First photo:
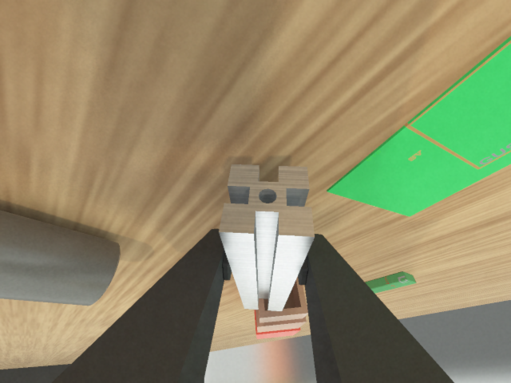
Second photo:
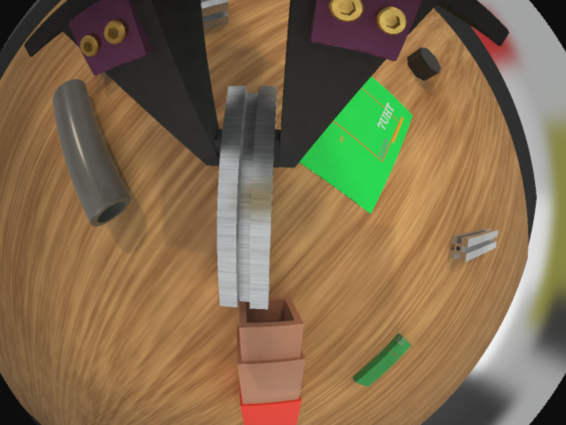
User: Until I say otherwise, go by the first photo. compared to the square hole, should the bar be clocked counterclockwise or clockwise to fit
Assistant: counterclockwise

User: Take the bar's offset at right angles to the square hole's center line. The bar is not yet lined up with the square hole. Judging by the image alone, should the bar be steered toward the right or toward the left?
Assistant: Toward the right

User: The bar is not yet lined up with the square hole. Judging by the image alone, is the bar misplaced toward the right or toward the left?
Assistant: Toward the left

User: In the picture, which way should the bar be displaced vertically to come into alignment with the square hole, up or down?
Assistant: Up

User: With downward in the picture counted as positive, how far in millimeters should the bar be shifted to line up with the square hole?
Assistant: -2.3 mm

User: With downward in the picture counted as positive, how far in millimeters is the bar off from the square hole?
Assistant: +2.3 mm
